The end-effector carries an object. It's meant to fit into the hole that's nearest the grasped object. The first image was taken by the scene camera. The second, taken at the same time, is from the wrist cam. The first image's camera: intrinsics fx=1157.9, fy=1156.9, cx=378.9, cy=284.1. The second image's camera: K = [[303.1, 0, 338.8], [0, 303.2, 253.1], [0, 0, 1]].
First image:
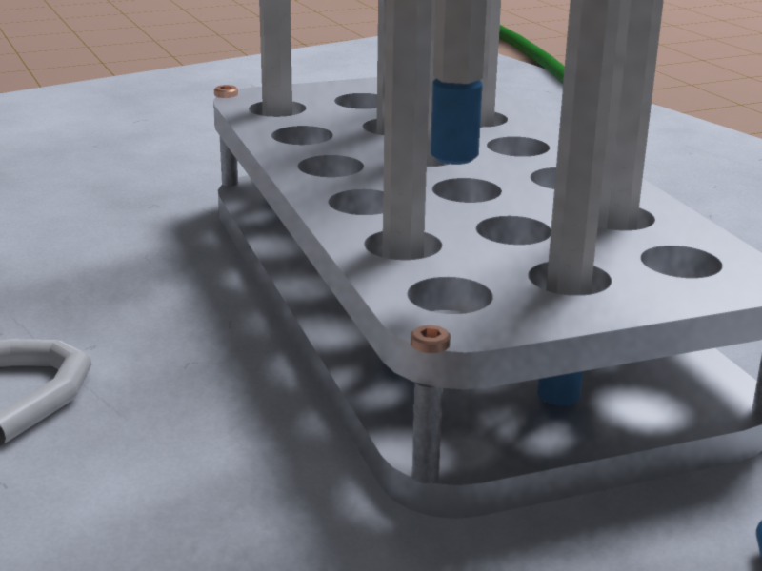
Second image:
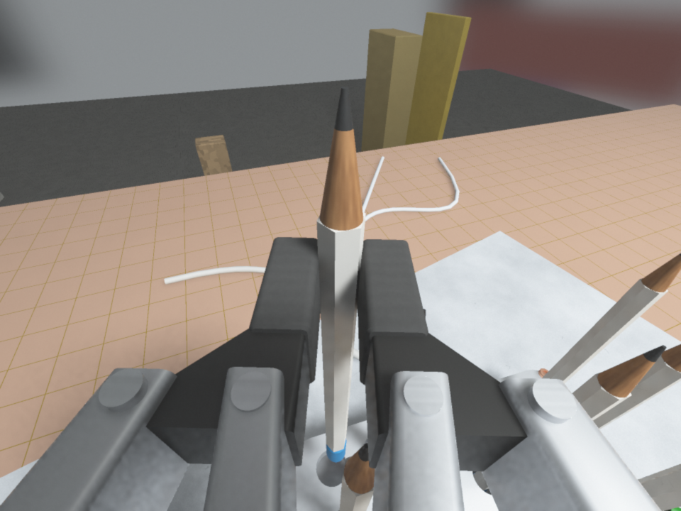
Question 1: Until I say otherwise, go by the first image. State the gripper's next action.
It's lined up and straight, so slide it straight in.

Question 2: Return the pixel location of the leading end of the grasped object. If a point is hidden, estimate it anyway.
x=454, y=158

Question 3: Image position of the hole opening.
x=450, y=294

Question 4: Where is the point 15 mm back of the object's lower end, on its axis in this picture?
x=457, y=77

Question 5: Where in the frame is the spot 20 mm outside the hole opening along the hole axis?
x=454, y=196

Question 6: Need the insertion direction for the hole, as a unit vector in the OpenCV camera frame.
[-0.01, 0.90, 0.43]

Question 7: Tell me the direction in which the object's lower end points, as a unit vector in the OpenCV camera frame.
[-0.01, 0.90, 0.43]

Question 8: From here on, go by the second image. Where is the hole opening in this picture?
x=331, y=467

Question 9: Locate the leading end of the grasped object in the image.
x=335, y=451

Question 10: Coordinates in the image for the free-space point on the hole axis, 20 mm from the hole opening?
x=331, y=455

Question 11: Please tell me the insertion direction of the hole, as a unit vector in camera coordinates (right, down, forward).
[-0.02, 0.74, 0.67]

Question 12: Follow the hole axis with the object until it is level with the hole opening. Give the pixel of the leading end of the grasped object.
x=335, y=467

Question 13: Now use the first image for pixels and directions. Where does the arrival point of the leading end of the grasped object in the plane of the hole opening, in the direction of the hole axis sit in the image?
x=448, y=290
